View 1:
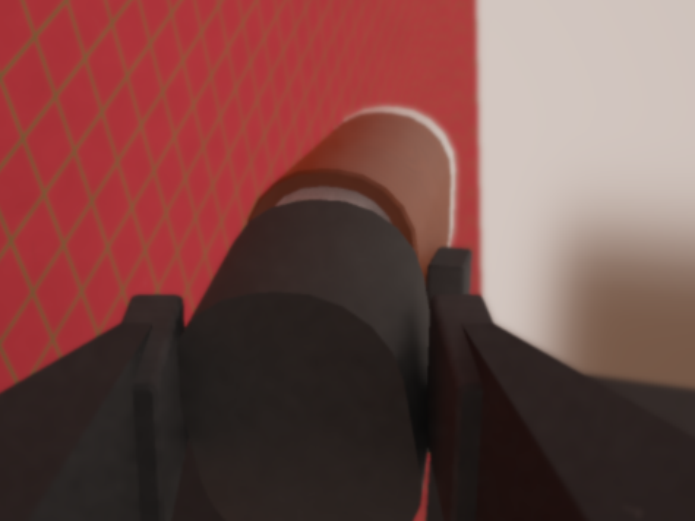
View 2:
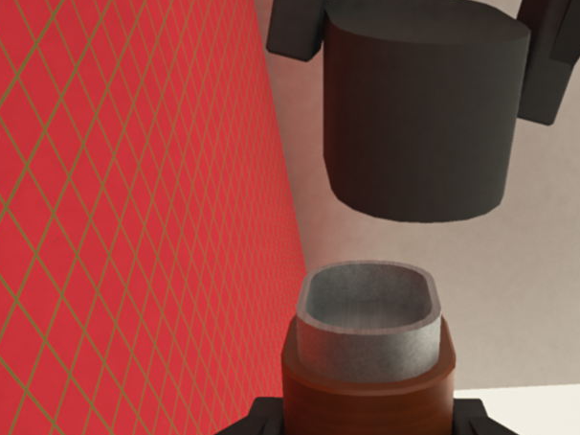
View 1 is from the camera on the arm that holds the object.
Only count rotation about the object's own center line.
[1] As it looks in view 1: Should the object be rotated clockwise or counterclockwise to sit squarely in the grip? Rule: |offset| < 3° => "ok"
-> clockwise
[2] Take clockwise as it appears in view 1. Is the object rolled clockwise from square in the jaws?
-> no
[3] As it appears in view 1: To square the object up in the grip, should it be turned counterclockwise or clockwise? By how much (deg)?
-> clockwise, 11°
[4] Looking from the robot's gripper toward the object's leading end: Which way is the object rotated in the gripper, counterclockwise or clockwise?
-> counterclockwise
